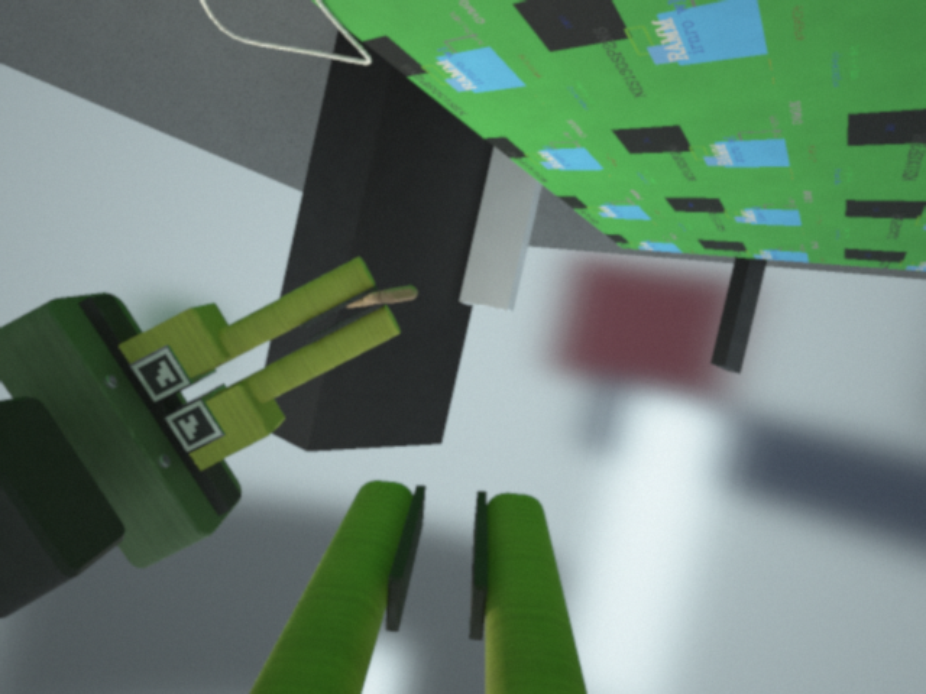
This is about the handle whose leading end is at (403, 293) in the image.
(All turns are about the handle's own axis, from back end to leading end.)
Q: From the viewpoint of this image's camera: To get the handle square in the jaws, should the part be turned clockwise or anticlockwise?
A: anticlockwise

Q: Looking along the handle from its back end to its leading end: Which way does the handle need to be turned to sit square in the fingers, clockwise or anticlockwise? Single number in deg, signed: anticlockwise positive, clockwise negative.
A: -19

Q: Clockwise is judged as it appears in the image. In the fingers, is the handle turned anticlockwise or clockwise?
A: clockwise
